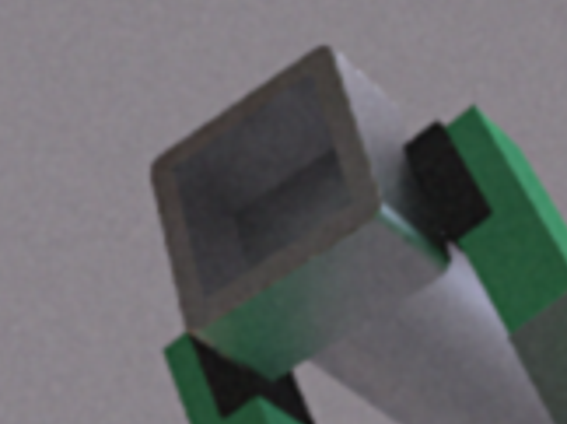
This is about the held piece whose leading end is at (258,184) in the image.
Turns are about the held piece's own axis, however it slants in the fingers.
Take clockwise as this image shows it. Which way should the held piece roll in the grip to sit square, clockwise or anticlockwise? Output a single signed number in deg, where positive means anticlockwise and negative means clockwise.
7
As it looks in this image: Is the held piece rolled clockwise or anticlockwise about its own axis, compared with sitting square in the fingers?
clockwise
